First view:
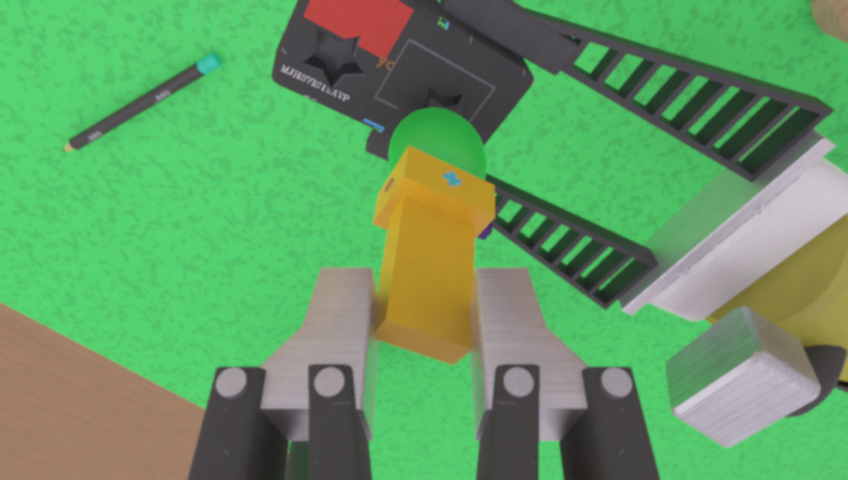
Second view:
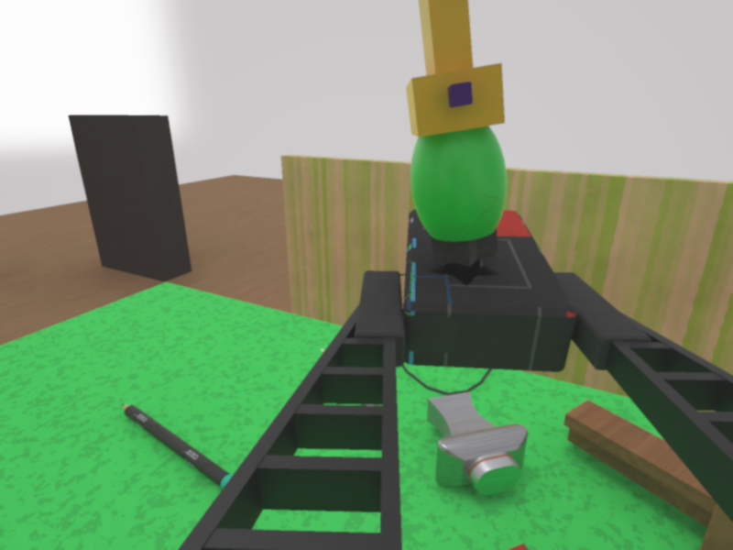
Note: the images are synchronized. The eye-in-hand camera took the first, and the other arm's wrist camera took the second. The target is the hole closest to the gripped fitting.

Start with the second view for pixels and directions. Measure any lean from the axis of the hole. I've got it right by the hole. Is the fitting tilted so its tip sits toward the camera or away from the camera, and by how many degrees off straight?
Tip toward the camera, 7°

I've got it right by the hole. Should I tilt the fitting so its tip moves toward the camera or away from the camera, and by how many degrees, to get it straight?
Tip away from the camera, 7°

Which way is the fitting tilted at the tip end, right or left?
Right

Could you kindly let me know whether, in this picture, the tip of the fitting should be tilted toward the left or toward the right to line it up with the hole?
The tip should be tilted toward the left.

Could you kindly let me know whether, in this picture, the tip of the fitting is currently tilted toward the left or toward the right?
The tip is tilted toward the right.
